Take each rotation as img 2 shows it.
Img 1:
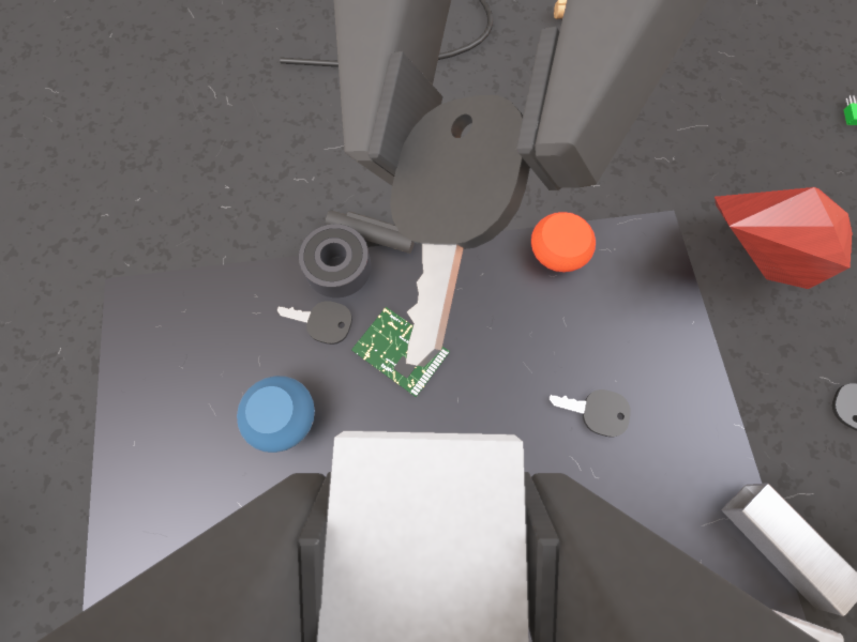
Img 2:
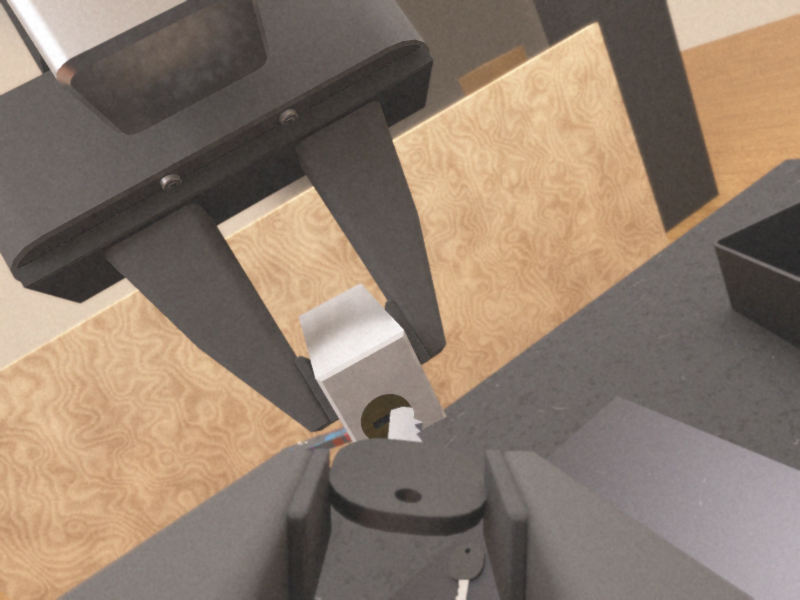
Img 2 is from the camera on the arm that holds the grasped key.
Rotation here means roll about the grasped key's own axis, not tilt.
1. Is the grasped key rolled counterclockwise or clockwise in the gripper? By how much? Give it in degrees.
Clockwise, 6°

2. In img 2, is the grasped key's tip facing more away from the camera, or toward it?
Away
